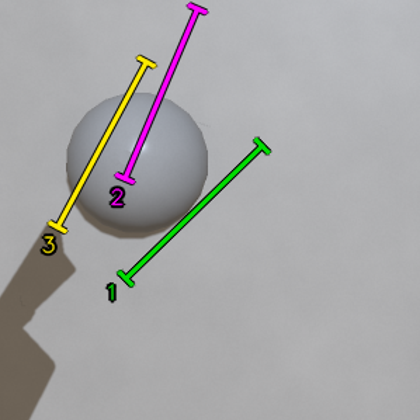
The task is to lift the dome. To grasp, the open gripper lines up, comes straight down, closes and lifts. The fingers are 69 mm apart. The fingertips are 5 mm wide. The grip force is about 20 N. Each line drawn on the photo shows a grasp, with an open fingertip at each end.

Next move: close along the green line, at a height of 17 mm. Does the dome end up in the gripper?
No
